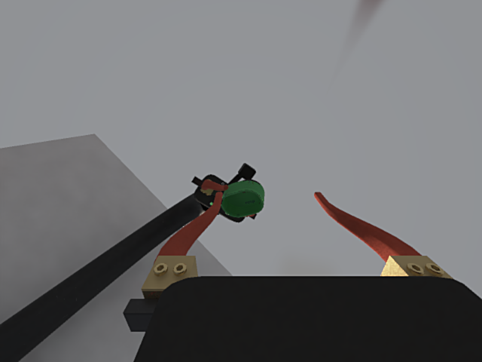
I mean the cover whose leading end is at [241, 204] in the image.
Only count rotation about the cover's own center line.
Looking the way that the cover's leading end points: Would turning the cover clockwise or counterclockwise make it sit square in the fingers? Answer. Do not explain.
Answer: clockwise

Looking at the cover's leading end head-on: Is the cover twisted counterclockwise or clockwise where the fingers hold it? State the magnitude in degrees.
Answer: clockwise, 30°
